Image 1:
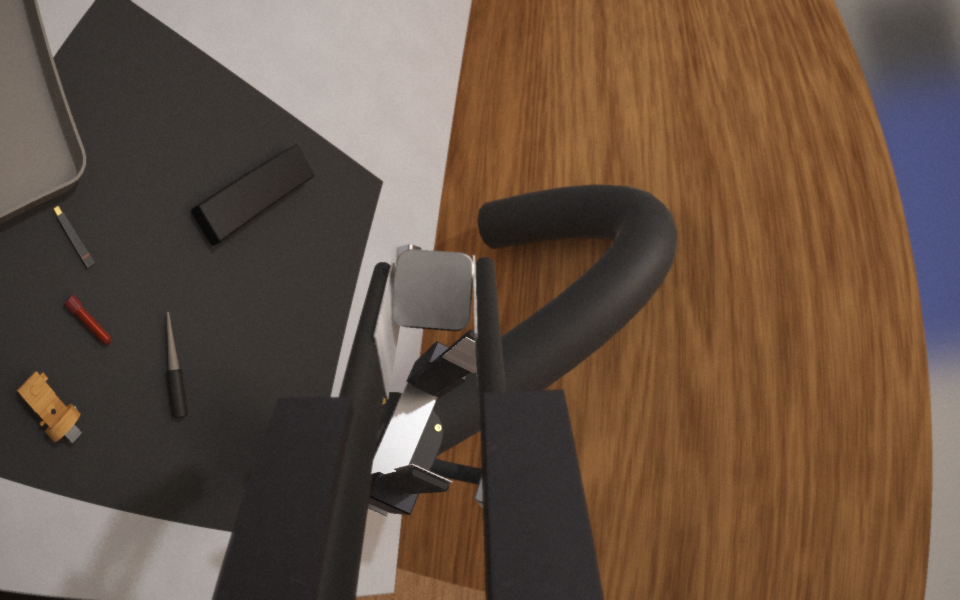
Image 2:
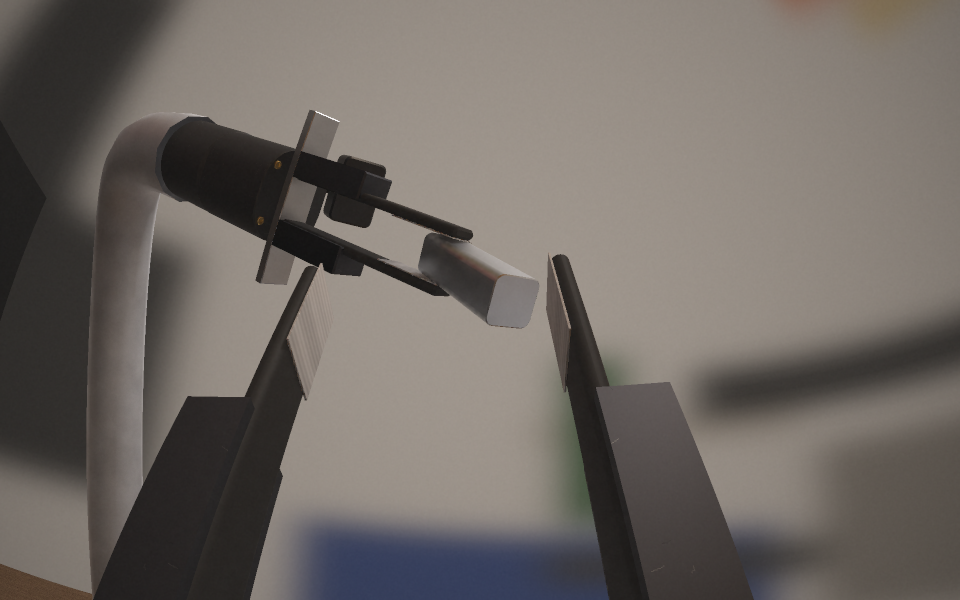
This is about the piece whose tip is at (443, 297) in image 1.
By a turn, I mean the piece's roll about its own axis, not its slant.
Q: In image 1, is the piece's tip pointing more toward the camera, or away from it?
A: Away
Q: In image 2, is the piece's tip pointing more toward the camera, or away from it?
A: Toward
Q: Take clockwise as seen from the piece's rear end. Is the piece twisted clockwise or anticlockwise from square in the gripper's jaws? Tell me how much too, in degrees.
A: Clockwise, 7°
